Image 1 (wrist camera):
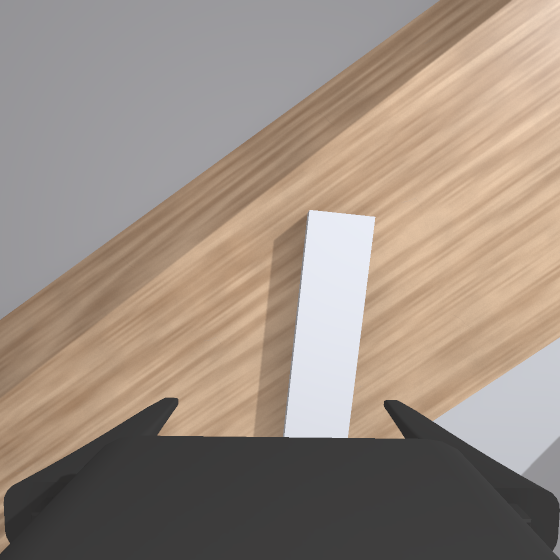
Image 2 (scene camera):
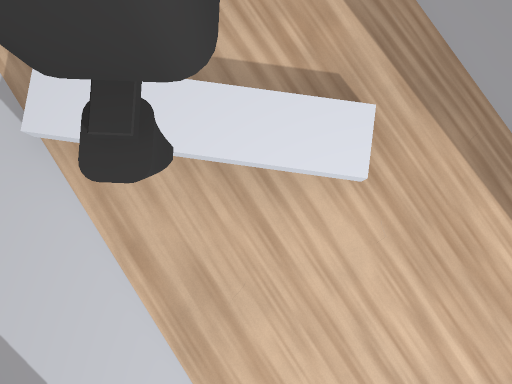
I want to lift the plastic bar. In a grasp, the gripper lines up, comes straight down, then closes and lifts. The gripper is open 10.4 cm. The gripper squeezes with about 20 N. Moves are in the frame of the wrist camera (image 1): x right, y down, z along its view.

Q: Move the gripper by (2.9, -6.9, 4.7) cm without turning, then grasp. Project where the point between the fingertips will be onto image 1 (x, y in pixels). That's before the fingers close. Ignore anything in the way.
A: (325, 269)

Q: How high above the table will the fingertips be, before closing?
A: 0.5 cm

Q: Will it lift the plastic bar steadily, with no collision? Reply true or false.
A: true

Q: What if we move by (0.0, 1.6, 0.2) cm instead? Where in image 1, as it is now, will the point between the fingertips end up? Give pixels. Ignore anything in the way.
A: (280, 431)

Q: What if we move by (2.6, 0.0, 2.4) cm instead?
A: (326, 386)

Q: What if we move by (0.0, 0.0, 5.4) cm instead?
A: (280, 371)

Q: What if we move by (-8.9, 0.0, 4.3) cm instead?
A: (143, 376)

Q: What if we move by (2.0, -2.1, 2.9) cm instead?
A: (314, 348)

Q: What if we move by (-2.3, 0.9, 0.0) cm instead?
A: (236, 419)

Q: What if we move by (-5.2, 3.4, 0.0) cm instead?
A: (178, 469)
